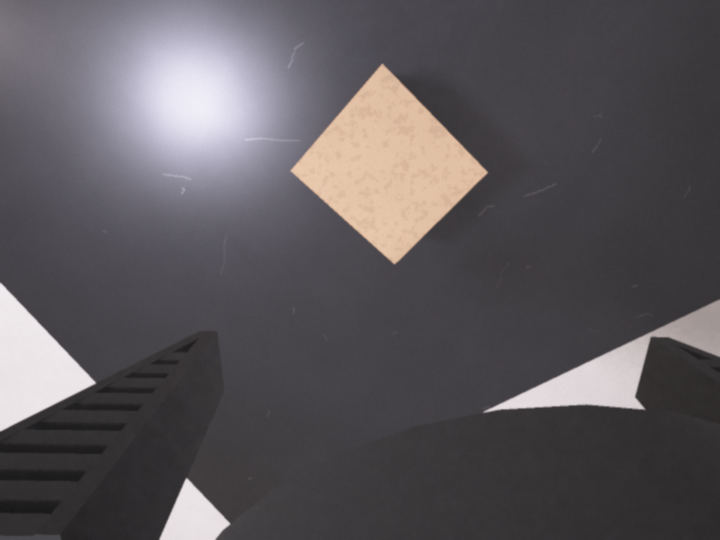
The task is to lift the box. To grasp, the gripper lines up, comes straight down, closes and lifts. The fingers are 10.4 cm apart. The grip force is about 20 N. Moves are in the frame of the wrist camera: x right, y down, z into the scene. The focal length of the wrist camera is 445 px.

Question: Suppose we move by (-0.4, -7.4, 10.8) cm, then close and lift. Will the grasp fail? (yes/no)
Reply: no

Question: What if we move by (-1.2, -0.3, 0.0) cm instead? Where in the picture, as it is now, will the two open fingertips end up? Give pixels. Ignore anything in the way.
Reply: (174, 350) and (595, 356)

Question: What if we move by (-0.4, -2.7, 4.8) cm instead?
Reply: (252, 258) and (546, 262)

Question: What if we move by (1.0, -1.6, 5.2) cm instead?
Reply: (293, 288) and (579, 292)

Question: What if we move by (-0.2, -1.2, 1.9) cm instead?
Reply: (234, 308) and (594, 312)
